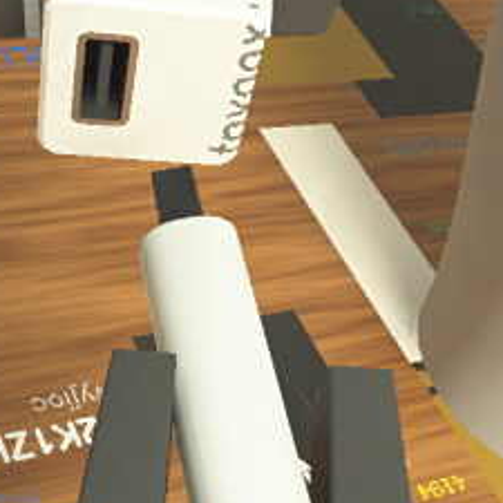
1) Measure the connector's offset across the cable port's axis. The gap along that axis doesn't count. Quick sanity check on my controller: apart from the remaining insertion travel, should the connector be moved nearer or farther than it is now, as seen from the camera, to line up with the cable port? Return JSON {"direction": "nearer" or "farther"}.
{"direction": "nearer"}
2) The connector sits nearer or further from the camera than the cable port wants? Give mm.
Further, 2.2 mm.
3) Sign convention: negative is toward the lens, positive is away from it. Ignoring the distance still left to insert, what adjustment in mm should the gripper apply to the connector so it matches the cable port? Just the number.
-2.2
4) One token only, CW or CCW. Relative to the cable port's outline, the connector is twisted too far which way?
CCW
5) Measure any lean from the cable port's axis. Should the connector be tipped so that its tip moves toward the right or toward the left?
Its tip should move toward the right.
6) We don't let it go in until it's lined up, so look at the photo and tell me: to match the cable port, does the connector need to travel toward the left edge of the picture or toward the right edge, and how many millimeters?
Toward the left edge, 7.8 mm
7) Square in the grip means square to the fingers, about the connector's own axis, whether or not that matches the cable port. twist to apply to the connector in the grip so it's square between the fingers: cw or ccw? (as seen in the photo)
cw
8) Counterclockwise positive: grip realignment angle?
-7°
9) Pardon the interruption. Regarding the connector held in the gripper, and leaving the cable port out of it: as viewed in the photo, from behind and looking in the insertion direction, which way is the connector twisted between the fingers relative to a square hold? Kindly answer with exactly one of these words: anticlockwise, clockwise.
anticlockwise
